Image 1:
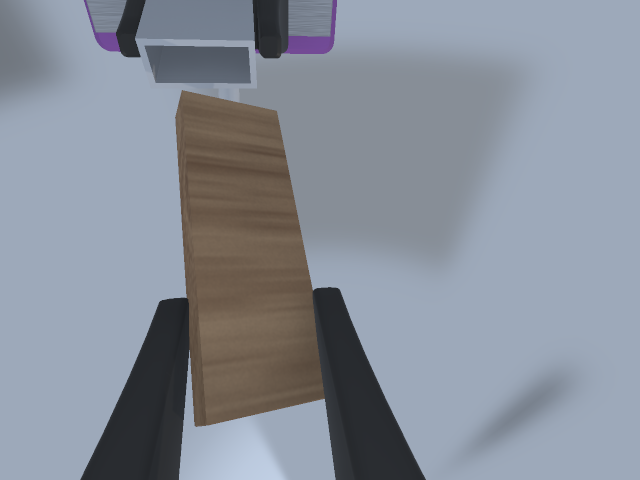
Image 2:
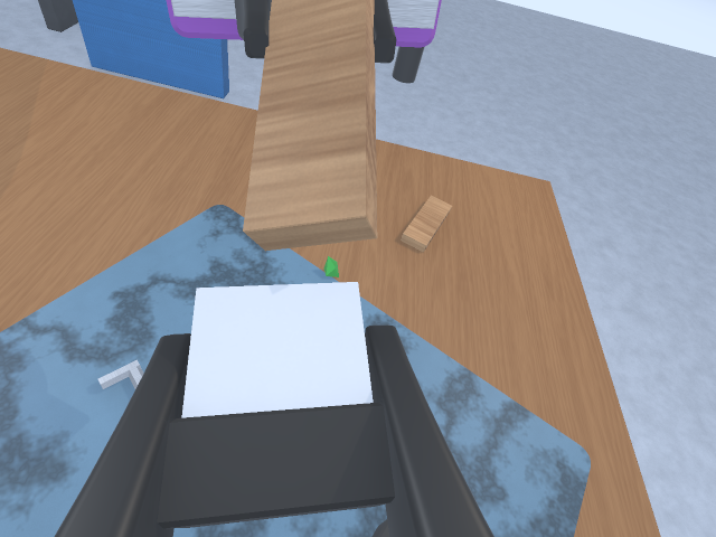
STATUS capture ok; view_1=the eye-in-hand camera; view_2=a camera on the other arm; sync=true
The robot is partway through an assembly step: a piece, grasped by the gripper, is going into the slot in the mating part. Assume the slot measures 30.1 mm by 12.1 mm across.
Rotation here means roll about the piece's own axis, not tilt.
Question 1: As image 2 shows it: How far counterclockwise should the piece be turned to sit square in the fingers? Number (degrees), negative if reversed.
-22
